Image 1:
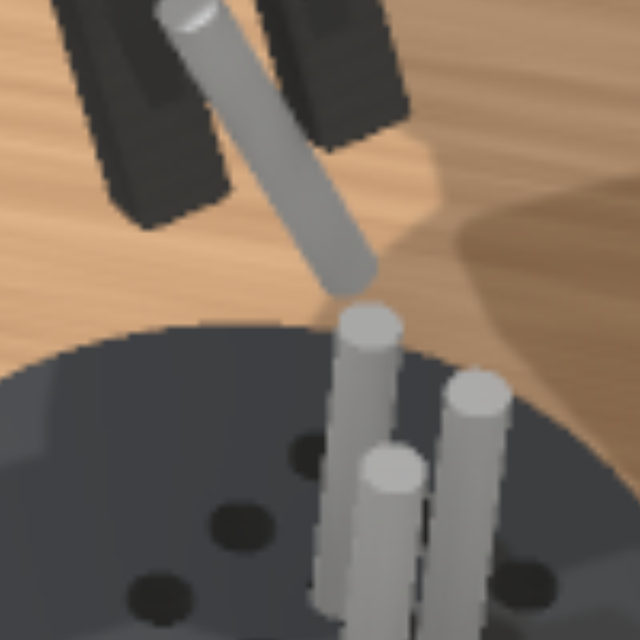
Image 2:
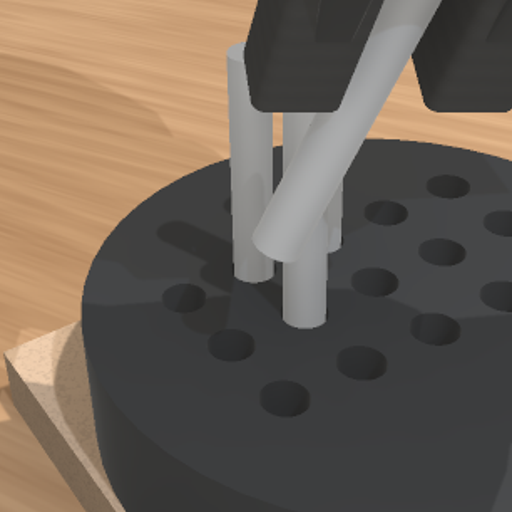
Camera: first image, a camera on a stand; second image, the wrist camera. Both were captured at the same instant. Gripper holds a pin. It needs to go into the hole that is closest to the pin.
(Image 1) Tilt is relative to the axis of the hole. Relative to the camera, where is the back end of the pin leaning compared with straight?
Toward the camera

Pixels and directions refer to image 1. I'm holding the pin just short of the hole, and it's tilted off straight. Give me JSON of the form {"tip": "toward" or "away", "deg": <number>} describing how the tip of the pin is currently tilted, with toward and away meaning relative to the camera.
{"tip": "away", "deg": 14}

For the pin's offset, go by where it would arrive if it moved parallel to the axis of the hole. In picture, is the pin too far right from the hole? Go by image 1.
Yes

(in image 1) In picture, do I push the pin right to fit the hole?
No

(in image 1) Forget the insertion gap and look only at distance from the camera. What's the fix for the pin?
Move it toward the camera.

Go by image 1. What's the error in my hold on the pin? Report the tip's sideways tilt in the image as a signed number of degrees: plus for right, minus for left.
21°
